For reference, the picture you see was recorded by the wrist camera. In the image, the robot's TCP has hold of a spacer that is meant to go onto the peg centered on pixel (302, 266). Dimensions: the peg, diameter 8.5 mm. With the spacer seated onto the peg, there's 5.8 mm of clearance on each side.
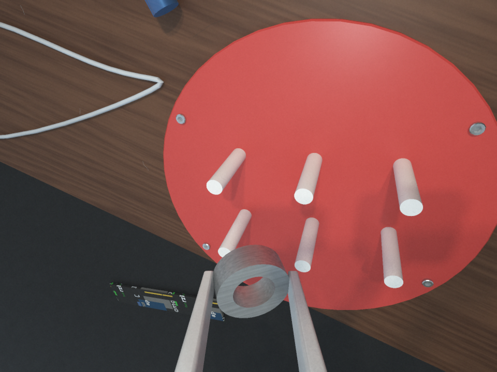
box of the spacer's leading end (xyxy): [212, 244, 280, 296]
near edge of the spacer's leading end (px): [252, 244]
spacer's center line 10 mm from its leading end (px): [252, 286]
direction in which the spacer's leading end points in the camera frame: [-0.24, -0.49, 0.84]
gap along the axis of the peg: 16.3 mm
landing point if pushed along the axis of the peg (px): [256, 249]

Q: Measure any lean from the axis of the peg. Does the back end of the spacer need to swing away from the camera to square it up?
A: Yes

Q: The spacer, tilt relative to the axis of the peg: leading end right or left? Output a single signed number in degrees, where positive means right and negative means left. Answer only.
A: -30

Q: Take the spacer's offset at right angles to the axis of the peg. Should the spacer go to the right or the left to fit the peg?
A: It should go to the right.
